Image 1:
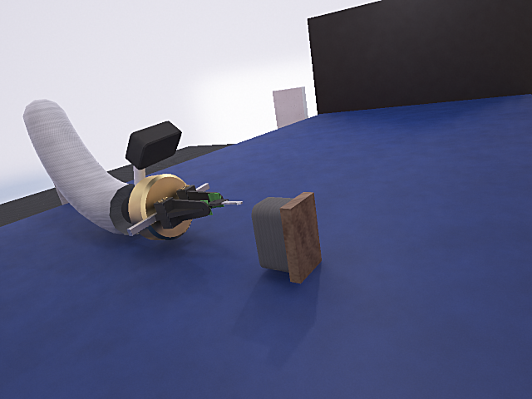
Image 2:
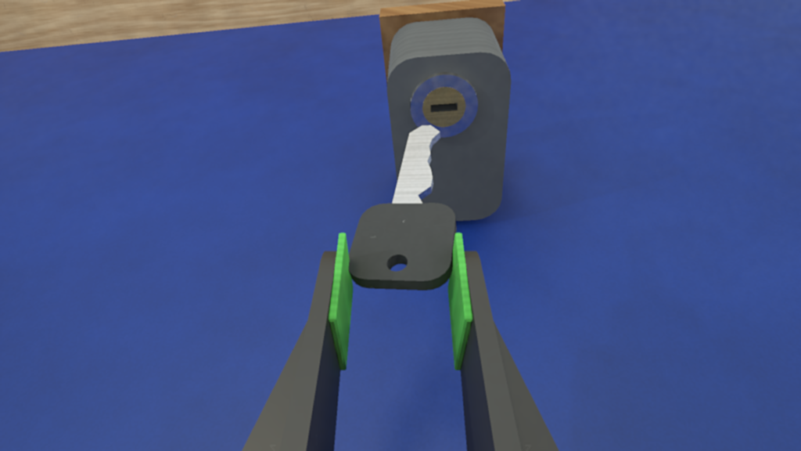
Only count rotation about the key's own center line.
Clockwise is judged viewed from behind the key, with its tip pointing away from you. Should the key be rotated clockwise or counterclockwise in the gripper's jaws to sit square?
clockwise
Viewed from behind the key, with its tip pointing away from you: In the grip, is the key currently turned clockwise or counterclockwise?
counterclockwise
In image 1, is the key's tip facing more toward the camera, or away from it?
toward
